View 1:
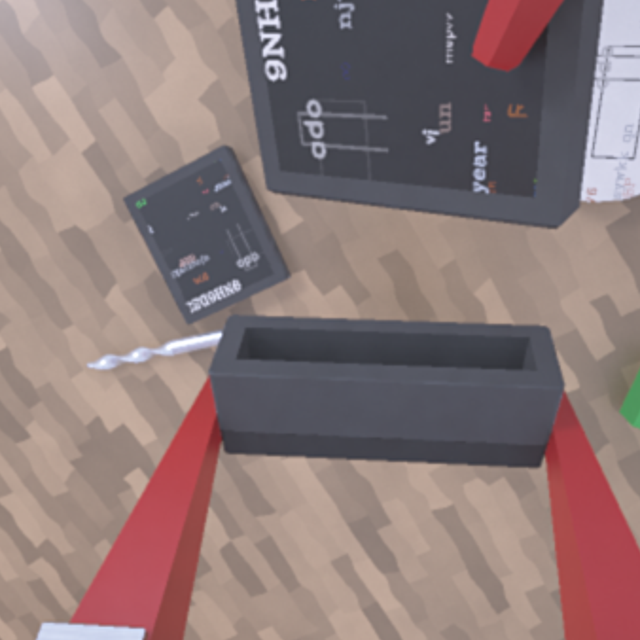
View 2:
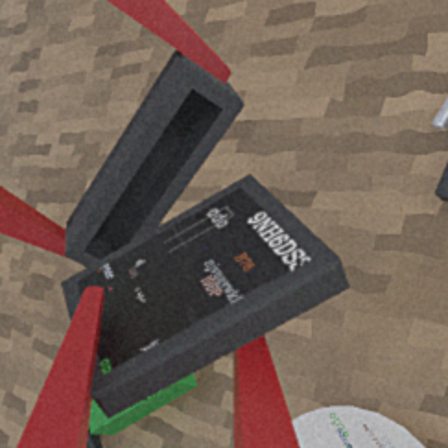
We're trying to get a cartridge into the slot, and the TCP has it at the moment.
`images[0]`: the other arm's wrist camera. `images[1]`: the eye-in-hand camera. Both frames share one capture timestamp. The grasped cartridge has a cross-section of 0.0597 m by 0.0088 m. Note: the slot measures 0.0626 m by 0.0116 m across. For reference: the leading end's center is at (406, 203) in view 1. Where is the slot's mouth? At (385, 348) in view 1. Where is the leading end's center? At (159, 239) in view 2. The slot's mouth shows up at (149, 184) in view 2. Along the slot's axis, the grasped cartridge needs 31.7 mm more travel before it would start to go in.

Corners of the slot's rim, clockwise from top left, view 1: (245, 327), (529, 337), (537, 370), (235, 359)
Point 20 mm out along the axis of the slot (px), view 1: (388, 265)
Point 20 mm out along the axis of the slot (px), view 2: (155, 211)
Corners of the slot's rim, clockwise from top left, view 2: (192, 88), (223, 109), (112, 266), (83, 251)
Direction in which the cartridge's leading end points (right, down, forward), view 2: [-0.20, -0.54, 0.82]
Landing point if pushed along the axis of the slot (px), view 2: (148, 194)
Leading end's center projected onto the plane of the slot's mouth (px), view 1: (398, 343)
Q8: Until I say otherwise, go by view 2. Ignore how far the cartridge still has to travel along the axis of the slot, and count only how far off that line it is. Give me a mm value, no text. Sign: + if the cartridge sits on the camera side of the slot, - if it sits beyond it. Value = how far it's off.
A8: -3
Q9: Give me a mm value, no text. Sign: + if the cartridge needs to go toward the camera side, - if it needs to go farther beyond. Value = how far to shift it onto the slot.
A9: 3
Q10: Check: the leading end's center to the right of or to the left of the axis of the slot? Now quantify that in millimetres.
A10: Left, 1 mm
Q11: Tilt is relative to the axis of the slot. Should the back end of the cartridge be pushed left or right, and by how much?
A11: Left, 9°
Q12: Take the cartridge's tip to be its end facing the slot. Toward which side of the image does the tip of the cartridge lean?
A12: Left
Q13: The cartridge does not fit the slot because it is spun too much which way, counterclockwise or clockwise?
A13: clockwise
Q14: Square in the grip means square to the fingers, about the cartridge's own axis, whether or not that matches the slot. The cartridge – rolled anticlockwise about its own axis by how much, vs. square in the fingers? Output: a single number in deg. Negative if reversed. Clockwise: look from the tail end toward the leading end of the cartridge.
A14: 28
